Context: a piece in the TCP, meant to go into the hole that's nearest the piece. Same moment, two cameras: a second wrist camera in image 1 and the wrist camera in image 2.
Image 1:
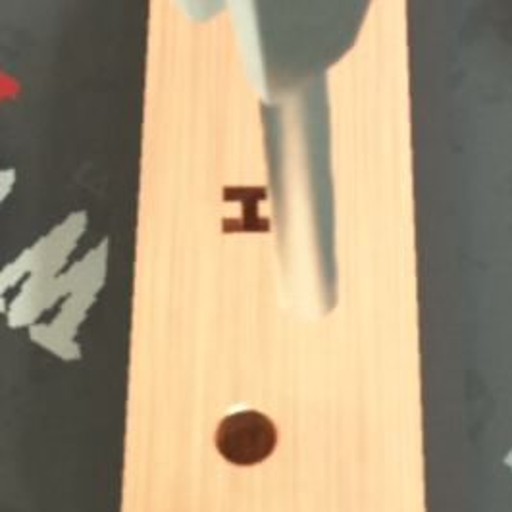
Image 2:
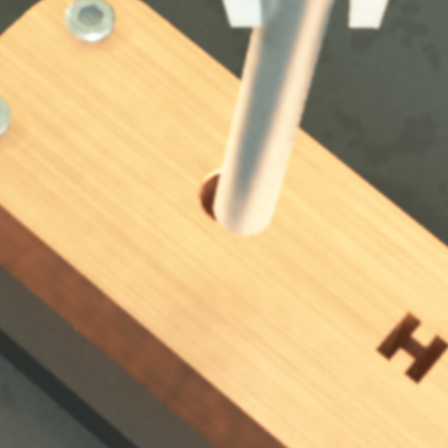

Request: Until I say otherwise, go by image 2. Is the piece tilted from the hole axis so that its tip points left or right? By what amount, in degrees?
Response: 0°

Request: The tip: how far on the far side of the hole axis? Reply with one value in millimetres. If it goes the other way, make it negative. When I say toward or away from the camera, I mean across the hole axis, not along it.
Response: -7.8

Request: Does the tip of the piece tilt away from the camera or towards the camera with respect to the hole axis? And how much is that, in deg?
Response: 1° towards

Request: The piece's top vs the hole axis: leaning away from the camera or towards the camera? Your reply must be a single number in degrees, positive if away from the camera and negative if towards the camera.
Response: 1
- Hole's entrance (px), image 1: [245, 435]
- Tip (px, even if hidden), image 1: [309, 296]
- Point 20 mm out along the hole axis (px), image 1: [232, 323]
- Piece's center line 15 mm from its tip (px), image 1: [301, 200]
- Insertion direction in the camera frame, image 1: [-0.01, 0.61, 0.79]
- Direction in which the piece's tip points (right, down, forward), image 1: [0.00, 0.60, 0.80]
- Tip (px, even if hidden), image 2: [243, 211]
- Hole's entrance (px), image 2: [228, 196]
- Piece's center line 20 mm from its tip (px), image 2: [267, 113]
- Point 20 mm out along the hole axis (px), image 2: [248, 108]
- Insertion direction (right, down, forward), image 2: [-0.18, 0.49, 0.85]
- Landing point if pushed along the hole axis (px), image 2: [228, 271]
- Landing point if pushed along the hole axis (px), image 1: [314, 381]
